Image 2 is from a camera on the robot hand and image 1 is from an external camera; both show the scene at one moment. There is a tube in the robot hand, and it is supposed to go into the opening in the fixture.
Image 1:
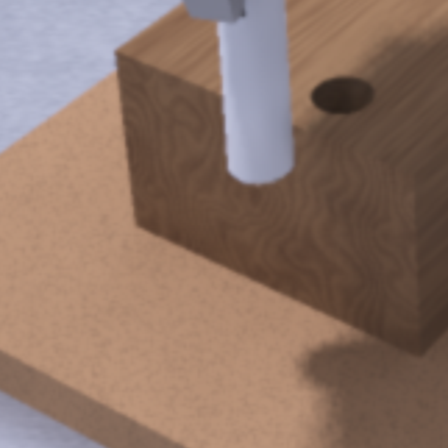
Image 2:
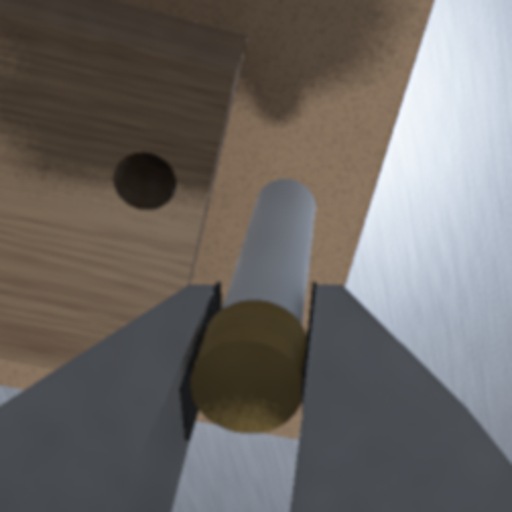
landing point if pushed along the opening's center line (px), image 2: (286,200)
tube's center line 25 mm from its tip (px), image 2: (275,255)
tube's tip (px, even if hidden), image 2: (286,204)
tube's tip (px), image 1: (261,167)

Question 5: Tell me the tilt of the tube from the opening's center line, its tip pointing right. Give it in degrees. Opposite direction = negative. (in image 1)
-1

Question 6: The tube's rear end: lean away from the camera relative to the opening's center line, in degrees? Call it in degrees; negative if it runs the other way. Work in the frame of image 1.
4

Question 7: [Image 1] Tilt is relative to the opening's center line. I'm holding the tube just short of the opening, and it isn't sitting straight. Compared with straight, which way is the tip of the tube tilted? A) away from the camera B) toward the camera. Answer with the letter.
B
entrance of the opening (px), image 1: (342,95)
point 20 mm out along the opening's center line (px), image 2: (126,216)
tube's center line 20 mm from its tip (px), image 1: (256,82)
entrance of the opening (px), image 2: (145,181)
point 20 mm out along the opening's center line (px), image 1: (338,17)

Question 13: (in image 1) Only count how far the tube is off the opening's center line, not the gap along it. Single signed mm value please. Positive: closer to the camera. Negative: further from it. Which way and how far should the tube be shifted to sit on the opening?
-25.6

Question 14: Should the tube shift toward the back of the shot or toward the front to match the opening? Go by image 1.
Toward the back
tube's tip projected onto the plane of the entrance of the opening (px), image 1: (262,177)

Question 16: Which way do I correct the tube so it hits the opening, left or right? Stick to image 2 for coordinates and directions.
left

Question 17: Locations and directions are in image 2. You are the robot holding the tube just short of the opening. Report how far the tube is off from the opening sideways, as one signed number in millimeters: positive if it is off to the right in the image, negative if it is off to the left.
+30.9 mm
